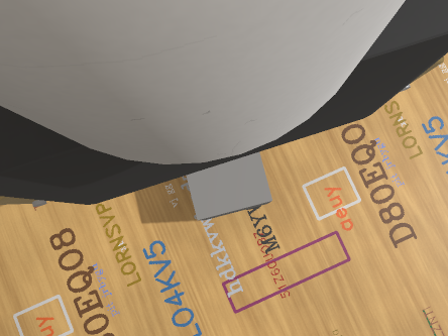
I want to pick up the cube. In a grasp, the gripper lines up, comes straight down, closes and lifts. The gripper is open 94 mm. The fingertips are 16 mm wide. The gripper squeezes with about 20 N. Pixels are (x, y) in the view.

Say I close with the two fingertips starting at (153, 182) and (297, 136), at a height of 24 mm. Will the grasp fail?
No
